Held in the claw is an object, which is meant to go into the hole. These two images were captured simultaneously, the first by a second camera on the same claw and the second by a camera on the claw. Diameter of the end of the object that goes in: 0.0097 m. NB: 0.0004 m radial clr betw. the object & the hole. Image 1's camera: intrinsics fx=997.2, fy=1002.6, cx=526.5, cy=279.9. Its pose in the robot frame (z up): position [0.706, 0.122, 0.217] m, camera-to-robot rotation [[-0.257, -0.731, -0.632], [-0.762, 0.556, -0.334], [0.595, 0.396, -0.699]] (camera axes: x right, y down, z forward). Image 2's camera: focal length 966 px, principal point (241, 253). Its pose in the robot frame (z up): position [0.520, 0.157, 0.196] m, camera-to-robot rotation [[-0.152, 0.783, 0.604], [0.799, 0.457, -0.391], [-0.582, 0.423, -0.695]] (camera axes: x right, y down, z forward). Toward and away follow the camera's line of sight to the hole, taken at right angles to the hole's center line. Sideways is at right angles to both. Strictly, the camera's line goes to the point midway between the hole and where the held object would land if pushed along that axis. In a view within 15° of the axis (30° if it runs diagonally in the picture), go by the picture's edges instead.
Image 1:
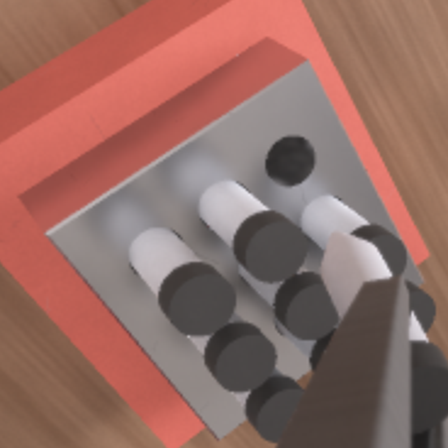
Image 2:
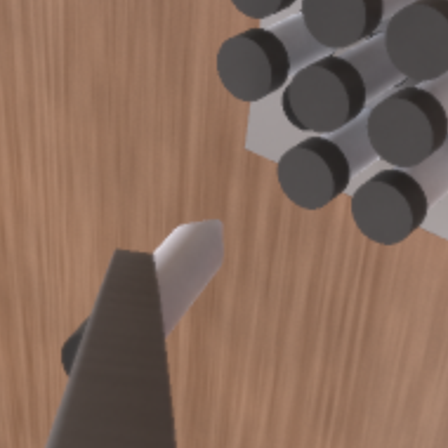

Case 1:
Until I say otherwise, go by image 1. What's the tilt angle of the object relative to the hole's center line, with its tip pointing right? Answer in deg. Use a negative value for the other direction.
+13

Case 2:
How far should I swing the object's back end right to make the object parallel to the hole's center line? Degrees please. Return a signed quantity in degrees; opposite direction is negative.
+13

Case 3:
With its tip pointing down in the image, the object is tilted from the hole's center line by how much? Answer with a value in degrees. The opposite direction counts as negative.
-6

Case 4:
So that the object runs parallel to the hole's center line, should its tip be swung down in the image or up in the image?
down
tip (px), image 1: (336, 237)
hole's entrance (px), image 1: (290, 161)
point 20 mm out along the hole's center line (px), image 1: (338, 195)
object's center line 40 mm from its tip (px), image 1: (415, 392)
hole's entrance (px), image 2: (303, 106)
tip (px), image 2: (216, 225)
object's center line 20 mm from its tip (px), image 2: (166, 285)
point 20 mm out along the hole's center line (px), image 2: (245, 140)
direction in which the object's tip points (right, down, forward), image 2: [0.37, -0.49, 0.79]
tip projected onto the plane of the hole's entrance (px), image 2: (334, 146)
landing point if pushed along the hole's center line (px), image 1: (242, 162)

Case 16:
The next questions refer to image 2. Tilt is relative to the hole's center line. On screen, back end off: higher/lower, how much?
Lower, 10°

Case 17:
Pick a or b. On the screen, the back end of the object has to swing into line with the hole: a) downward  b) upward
b
